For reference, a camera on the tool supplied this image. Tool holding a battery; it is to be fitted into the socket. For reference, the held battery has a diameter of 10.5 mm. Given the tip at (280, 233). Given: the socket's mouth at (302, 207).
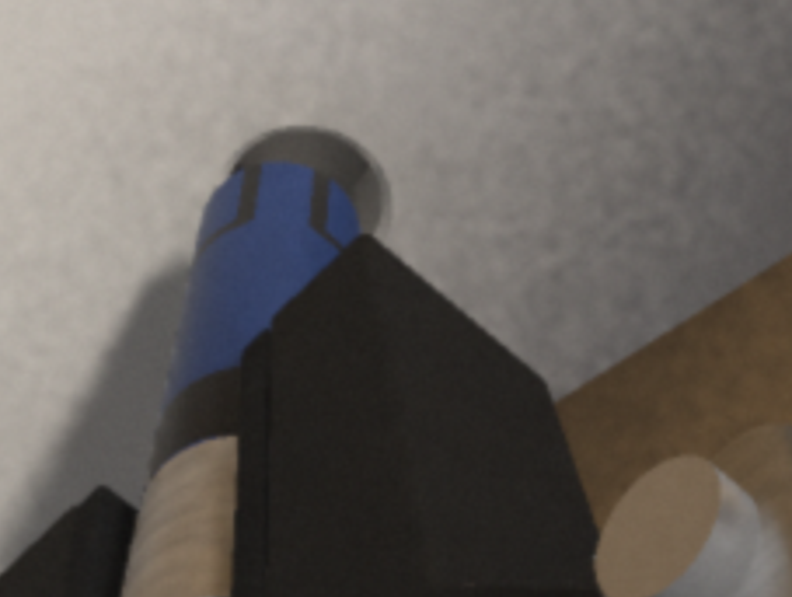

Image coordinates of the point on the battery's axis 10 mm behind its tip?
(271, 309)
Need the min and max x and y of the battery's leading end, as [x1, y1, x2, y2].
[203, 162, 357, 302]
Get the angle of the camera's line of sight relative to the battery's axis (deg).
27°
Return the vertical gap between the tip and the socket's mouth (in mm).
8.0 mm
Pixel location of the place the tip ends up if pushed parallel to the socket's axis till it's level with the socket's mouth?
(283, 178)
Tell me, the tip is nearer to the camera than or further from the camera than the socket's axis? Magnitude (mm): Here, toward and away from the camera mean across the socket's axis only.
Nearer, 2.2 mm
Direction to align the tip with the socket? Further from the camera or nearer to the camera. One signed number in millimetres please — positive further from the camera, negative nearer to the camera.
2.2
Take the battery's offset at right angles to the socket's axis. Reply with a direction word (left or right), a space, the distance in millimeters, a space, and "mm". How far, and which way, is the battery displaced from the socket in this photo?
left 1.4 mm
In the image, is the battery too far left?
Yes
